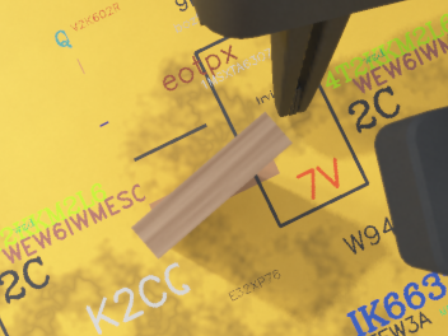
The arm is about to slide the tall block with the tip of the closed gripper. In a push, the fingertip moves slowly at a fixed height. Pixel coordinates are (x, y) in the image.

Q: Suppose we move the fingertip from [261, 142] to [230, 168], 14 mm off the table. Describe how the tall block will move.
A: It slides along with almost no turn.
